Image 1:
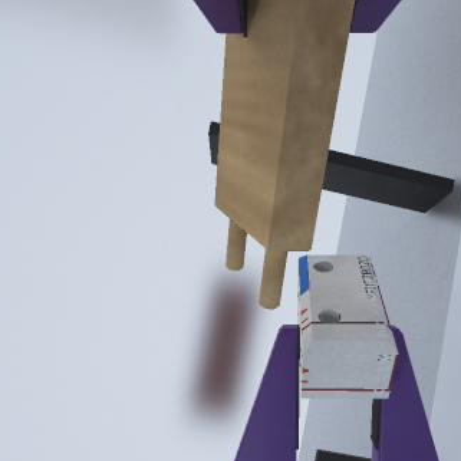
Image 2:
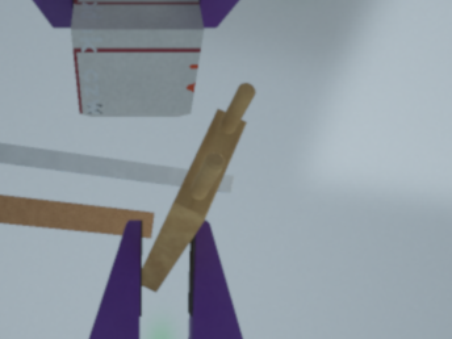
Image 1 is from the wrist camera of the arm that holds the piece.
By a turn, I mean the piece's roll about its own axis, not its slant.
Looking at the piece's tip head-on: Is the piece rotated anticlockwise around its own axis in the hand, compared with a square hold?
no
